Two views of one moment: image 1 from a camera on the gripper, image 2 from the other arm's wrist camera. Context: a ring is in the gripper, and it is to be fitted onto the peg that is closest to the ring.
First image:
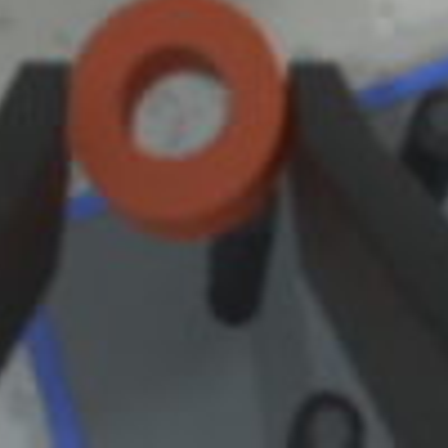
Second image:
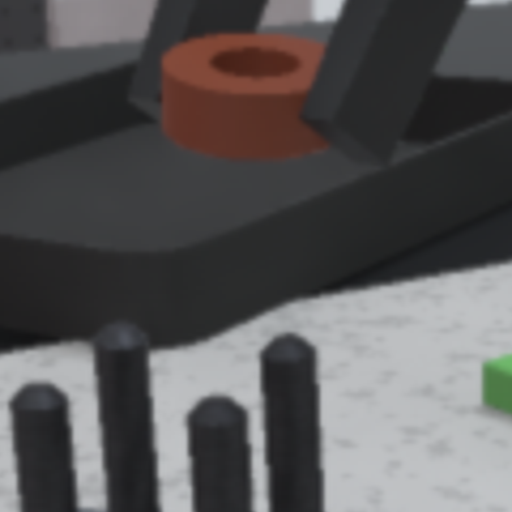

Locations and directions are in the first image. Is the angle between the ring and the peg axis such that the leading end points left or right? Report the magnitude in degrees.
Right, 9°
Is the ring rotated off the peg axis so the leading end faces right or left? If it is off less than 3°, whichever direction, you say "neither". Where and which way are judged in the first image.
Right
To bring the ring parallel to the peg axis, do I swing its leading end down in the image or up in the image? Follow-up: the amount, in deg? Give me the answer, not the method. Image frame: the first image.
Up, 3°
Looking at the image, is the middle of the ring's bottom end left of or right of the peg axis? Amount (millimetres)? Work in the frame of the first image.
Left, 6.1 mm
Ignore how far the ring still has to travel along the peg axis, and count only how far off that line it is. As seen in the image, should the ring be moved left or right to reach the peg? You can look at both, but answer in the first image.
Right
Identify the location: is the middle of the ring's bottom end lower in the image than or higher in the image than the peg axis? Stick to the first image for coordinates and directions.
Lower
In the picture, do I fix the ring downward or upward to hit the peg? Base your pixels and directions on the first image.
Fix it upward in the picture.
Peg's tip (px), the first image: [246, 193]
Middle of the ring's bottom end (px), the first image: [185, 127]
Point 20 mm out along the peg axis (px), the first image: [253, 138]
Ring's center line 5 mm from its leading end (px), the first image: [176, 107]
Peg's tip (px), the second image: [216, 400]
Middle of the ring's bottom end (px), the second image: [253, 127]
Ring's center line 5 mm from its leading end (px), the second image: [254, 80]
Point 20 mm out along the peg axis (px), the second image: [204, 219]
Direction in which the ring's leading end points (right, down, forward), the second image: [0.00, 0.88, 0.47]
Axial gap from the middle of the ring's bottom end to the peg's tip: 30.0 mm
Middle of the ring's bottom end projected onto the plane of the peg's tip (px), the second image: [269, 406]
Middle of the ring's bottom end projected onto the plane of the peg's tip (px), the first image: [185, 210]
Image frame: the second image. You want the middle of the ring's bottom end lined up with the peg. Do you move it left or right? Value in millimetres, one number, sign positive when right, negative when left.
-5.6
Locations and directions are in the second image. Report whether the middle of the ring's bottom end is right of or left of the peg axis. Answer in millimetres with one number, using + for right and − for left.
5.6
